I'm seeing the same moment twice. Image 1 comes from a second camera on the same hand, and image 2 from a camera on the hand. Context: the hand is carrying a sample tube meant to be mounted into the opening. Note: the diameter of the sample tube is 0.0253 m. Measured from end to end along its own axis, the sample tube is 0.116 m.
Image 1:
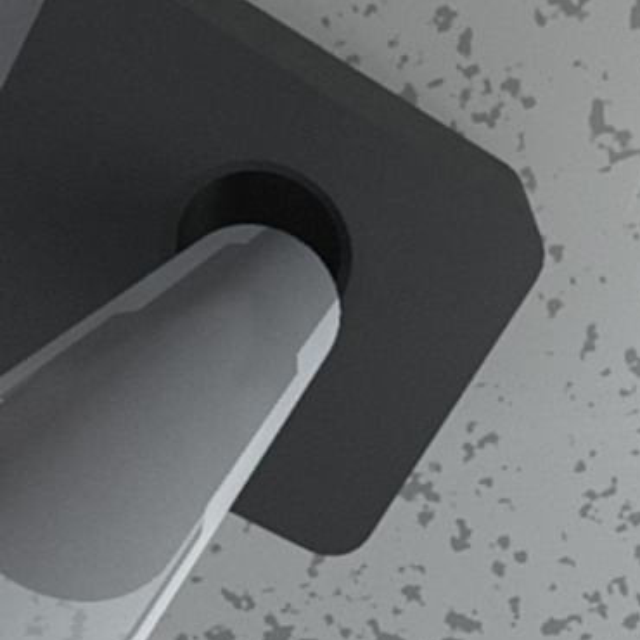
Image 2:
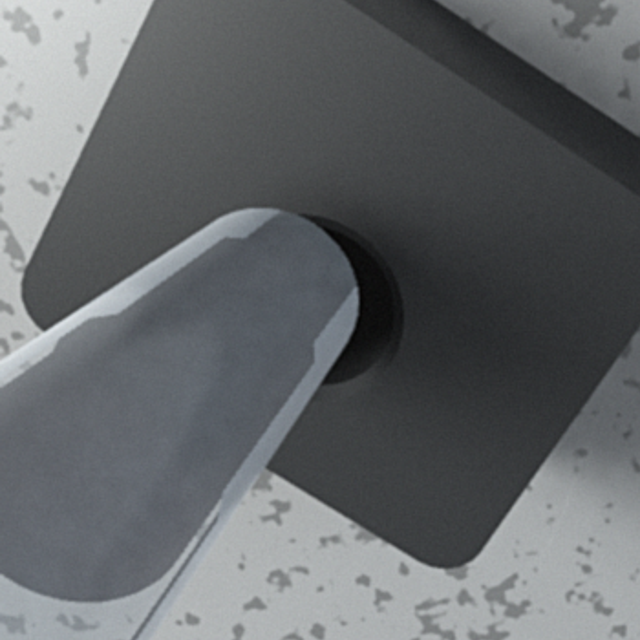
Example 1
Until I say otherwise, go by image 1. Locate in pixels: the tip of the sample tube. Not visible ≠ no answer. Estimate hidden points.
(257,305)

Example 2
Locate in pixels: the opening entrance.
(257,253)

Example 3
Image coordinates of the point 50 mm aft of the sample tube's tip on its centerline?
(130,437)

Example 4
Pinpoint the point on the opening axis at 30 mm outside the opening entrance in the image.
(216,307)

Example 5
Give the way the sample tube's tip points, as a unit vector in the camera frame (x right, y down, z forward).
[0.00, -0.32, 0.95]

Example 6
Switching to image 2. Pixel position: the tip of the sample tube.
(271,294)

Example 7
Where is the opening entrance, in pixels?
(308,310)

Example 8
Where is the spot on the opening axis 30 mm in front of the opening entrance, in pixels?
(231,376)

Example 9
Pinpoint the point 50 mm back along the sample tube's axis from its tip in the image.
(136,429)

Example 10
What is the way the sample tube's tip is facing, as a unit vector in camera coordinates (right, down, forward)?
[0.00, -0.32, 0.95]

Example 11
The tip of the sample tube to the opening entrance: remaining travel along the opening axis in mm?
10.6 mm

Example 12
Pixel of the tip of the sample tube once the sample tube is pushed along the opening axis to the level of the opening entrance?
(296,275)

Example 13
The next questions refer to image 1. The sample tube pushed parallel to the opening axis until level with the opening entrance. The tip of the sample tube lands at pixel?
(269,286)

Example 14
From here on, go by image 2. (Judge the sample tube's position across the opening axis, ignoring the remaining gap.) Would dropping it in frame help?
Yes

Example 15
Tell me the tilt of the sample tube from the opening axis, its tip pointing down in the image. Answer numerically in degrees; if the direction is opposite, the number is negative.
0

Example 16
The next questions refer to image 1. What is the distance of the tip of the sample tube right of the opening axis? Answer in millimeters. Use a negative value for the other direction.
1.4
